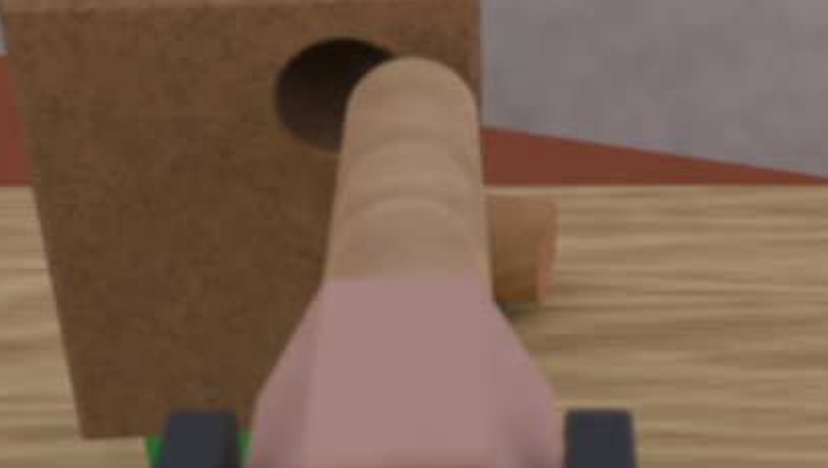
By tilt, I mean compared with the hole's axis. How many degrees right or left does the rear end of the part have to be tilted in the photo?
1.8° right.

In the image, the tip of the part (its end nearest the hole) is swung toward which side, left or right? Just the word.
right

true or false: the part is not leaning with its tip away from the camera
false

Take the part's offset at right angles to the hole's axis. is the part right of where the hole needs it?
yes
